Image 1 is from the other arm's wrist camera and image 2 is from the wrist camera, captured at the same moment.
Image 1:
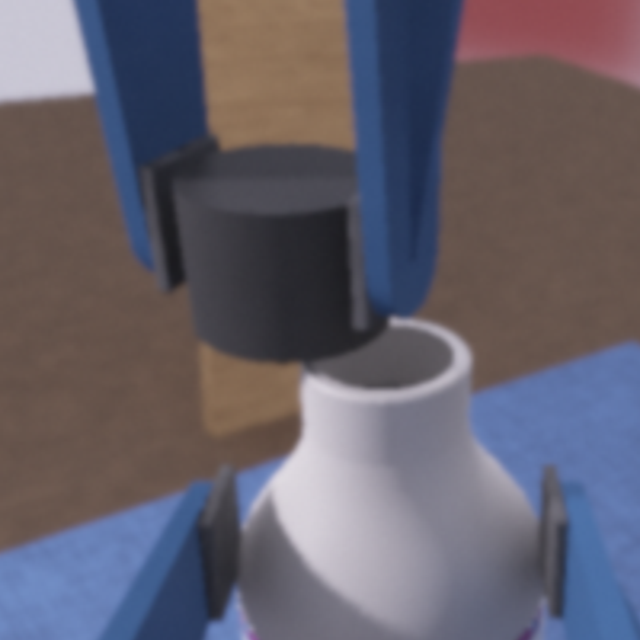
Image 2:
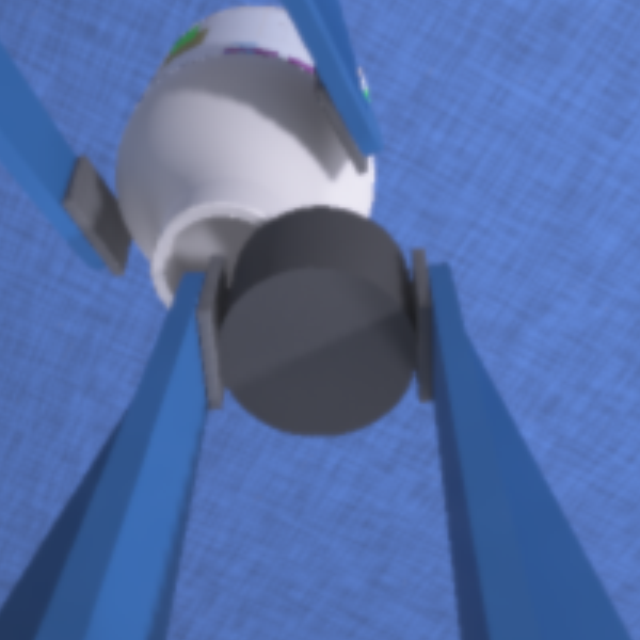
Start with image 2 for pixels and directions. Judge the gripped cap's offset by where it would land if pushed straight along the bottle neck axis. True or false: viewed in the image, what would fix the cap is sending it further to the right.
False
